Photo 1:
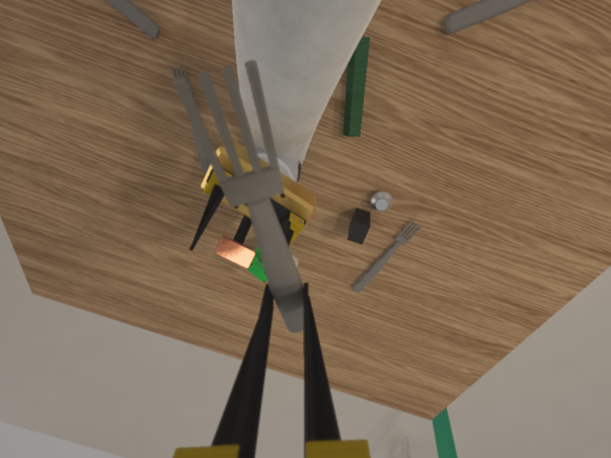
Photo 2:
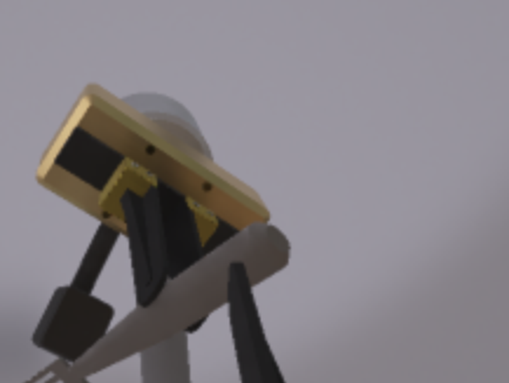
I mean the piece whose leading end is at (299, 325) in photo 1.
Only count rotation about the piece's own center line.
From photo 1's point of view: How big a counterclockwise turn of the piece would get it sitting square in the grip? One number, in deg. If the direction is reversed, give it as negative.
-15
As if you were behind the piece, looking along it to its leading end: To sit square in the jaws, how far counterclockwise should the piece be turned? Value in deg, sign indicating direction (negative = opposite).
-15
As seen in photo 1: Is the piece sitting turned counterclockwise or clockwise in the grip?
counterclockwise
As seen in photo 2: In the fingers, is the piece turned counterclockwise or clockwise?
clockwise
